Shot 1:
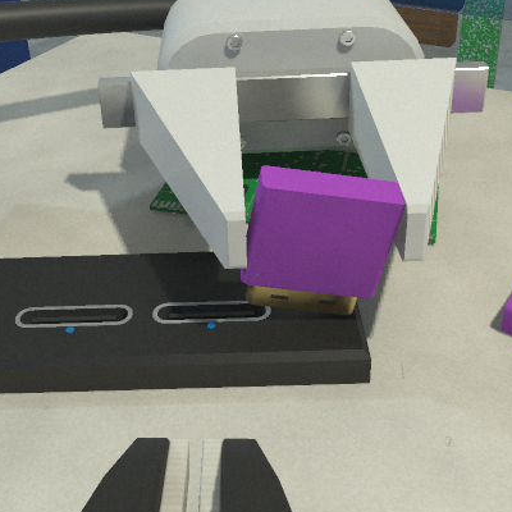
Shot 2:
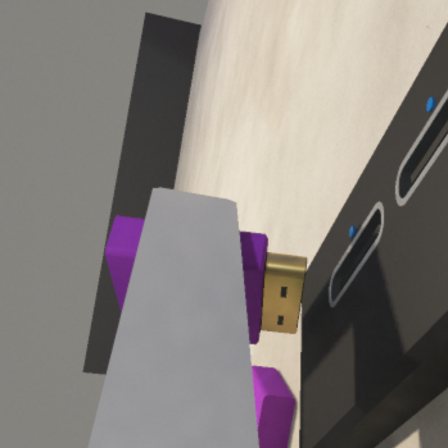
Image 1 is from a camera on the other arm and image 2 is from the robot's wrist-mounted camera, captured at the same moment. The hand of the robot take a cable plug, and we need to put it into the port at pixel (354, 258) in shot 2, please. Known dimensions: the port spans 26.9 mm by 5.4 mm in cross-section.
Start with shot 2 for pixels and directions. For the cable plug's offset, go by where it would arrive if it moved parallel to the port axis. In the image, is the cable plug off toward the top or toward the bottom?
Bottom
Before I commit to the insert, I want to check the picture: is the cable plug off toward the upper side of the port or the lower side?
It's off toward the lower side in the picture.
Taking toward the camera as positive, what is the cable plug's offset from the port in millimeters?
-20 mm
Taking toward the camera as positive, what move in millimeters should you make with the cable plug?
20 mm
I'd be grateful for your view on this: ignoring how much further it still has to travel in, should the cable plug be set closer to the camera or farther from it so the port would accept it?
closer
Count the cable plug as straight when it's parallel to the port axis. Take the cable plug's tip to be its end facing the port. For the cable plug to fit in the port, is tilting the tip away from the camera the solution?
Yes
